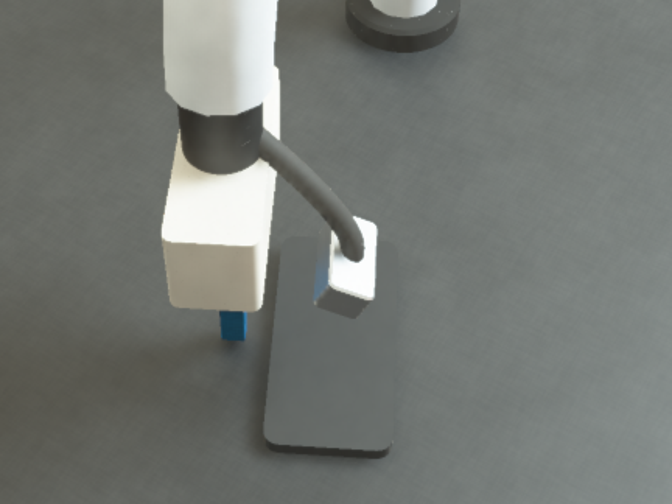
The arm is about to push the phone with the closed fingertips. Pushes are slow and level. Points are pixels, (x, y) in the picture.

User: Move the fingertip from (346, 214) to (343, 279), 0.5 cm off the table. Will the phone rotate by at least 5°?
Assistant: No
